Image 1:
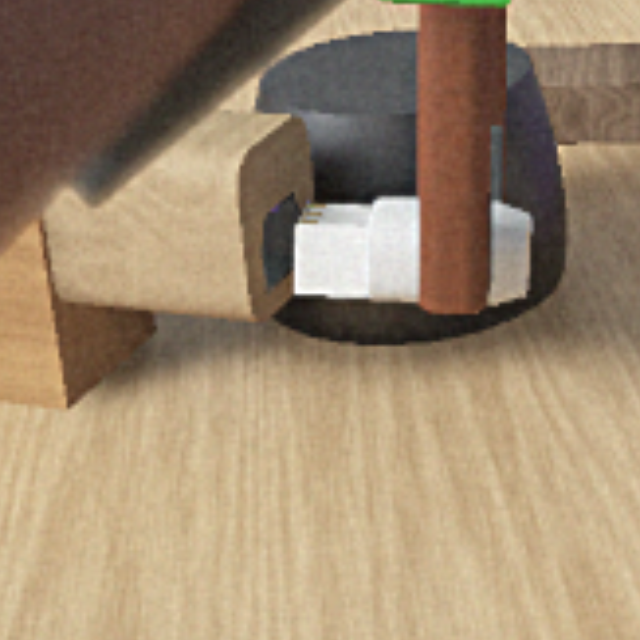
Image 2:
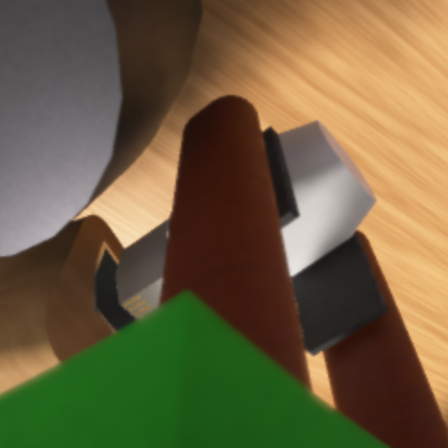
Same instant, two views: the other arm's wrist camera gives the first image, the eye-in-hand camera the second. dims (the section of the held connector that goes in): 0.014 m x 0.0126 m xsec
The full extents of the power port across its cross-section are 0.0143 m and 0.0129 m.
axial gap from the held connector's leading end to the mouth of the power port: 4.4 mm
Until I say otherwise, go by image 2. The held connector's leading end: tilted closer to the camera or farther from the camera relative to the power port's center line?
farther
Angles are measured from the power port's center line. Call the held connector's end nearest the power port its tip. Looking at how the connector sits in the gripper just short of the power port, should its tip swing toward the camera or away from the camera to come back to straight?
Its tip should swing 6° toward the camera.
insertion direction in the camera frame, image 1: [-0.96, -0.05, 0.27]
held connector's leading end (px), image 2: (144, 298)
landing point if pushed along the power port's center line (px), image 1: (279, 243)
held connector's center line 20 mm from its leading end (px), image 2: (237, 238)
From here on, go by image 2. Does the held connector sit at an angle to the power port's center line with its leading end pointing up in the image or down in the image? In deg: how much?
14 degrees down
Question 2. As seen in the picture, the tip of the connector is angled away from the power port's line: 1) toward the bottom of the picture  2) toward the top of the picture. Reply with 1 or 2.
1
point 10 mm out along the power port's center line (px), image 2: (170, 285)
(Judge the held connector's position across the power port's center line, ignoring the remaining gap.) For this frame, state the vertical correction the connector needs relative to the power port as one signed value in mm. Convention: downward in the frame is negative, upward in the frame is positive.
+0.8 mm
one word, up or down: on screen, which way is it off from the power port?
down
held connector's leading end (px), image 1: (301, 245)
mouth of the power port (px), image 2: (119, 299)
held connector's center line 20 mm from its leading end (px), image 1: (412, 250)
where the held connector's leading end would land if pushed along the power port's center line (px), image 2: (122, 303)
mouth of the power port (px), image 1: (282, 240)
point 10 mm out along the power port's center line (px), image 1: (333, 245)
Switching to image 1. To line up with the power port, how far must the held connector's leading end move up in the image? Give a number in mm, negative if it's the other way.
0.6
